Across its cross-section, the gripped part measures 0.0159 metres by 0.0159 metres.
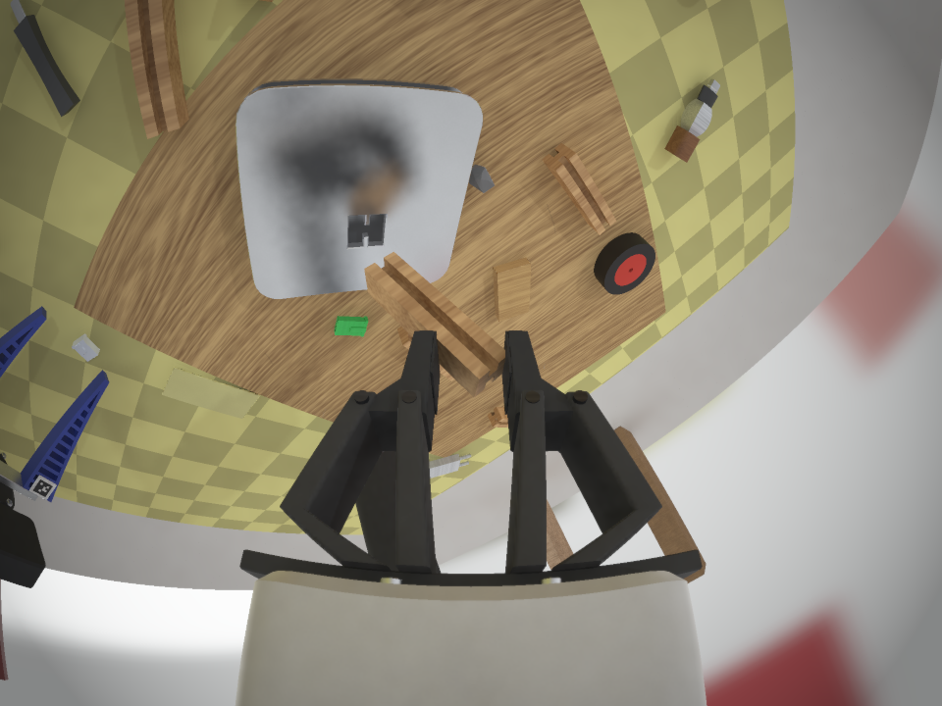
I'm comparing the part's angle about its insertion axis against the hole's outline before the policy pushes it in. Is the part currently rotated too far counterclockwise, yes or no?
Yes.
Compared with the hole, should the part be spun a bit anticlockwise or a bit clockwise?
clockwise
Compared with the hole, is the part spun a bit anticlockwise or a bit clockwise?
anticlockwise
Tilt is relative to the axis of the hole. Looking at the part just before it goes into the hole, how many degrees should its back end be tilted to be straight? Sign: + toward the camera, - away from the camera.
+12°
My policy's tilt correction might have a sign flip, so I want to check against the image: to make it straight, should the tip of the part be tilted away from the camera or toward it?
The tip should be tilted away from the camera.
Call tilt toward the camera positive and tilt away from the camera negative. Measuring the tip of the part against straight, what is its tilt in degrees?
+12°
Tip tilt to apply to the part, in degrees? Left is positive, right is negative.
-23°
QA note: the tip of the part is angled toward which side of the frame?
Left
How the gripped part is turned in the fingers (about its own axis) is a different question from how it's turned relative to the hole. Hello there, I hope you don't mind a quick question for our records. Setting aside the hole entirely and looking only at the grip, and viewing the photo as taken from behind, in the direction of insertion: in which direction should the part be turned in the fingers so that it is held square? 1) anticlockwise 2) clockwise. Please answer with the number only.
1
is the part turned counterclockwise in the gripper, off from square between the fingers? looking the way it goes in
no
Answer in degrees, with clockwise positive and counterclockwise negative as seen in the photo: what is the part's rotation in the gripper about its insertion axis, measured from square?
+9°
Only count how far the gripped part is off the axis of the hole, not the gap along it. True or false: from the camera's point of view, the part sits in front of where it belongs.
False
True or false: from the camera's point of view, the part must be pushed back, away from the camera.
False
